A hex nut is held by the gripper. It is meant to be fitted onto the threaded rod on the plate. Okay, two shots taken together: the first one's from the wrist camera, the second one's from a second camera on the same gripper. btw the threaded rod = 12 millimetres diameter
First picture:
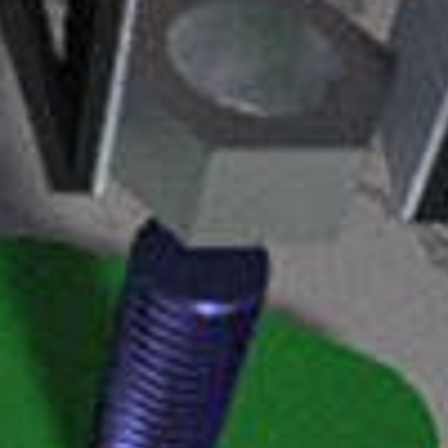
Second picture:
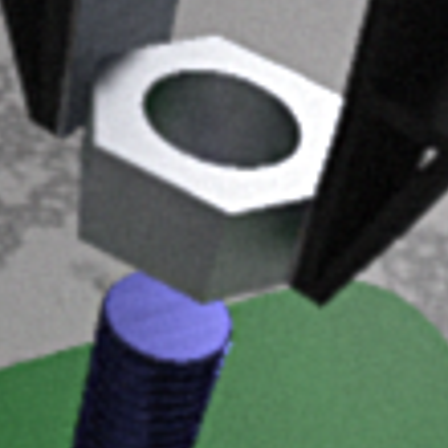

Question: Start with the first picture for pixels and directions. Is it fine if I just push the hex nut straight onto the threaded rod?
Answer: Yes. It's lined up and straight, so slide it straight on.
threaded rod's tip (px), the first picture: (202, 255)
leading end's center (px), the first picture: (230, 153)
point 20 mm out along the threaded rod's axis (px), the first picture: (249, 77)
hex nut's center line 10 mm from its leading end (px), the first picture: (254, 57)
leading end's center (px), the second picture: (197, 212)
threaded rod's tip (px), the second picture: (168, 313)
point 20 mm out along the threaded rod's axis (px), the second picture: (215, 140)
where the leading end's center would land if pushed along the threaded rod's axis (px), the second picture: (169, 312)
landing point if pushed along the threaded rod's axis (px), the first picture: (202, 256)
